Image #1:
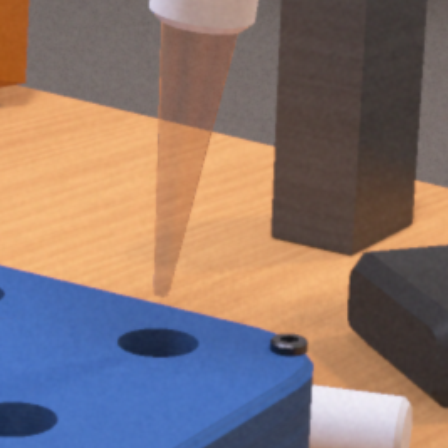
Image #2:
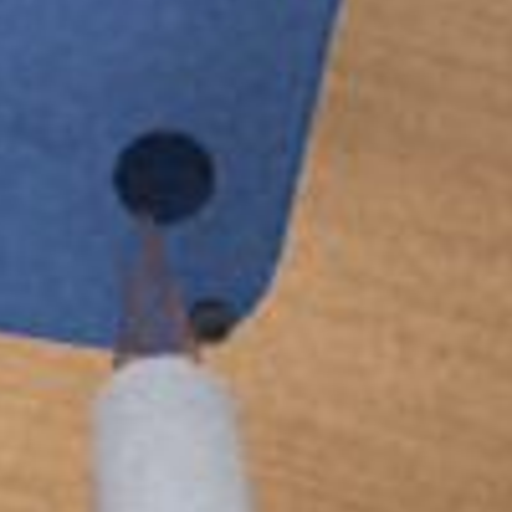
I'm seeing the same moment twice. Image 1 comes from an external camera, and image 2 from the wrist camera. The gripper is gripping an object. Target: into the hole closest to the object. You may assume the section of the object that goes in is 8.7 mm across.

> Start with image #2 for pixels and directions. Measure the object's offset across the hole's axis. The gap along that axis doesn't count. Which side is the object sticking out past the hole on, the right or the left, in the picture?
left

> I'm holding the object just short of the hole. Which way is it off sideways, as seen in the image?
Left.

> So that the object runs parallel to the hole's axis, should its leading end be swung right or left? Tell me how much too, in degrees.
0 deg

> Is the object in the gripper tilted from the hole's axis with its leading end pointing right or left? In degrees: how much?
0 deg

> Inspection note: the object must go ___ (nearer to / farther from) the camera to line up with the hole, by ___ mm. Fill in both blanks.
Nearer to, 1 mm

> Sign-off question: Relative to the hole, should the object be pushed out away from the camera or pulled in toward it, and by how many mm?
In toward the camera, 1 mm

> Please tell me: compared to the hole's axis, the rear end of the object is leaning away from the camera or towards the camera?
away

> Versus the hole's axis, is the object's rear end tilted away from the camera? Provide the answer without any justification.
yes
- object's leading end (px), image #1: x=160, y=294
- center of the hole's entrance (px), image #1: x=158, y=342
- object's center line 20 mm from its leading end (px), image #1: x=184, y=130
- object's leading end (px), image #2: x=141, y=216
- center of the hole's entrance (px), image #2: x=164, y=177
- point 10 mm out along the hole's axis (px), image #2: x=169, y=217
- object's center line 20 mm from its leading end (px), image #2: x=153, y=330
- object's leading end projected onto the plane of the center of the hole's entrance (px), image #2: x=139, y=189
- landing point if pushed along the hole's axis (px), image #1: x=159, y=350
